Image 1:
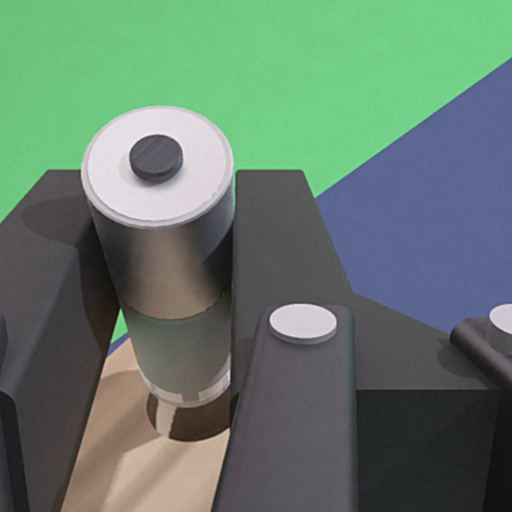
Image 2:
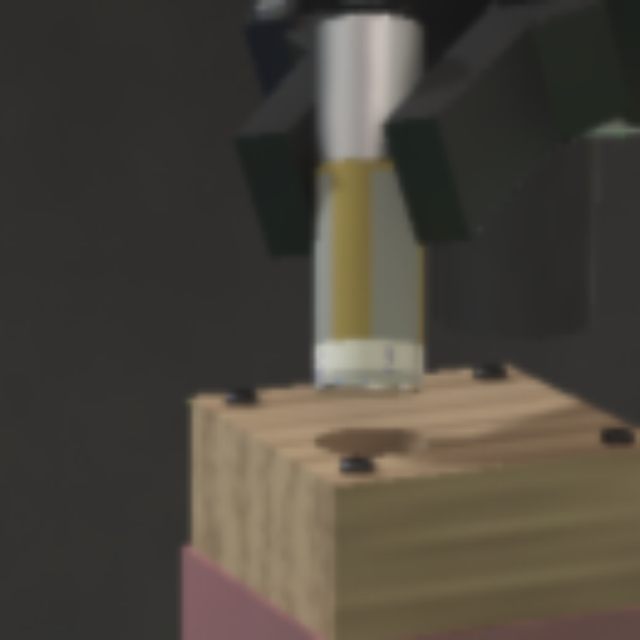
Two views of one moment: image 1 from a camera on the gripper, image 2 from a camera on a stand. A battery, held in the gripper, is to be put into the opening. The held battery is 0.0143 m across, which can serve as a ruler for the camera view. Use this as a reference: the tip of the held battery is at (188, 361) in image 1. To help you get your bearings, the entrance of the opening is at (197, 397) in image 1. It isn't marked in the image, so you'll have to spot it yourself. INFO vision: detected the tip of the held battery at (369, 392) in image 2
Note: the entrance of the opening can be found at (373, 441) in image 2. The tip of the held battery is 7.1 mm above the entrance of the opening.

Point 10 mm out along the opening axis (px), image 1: (183, 354)
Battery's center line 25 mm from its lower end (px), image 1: (176, 283)
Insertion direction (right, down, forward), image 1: [0.17, 0.77, 0.62]
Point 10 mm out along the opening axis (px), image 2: (373, 369)
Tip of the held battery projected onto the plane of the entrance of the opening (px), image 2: (369, 443)
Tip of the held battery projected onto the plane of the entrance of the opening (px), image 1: (198, 391)
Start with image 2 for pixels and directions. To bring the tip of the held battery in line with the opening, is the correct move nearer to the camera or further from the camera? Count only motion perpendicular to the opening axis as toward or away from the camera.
Further
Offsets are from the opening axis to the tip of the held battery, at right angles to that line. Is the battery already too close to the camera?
Yes
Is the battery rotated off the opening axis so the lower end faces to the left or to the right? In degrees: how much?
0.1° left
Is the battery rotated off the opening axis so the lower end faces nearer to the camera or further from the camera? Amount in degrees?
21.6° nearer
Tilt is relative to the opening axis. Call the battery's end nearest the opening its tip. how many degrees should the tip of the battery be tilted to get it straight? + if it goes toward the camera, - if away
-21.6°
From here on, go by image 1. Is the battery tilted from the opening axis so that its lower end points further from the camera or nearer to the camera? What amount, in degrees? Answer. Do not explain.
21.3° further
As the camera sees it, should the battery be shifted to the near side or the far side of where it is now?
the near side
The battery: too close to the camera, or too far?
Too far
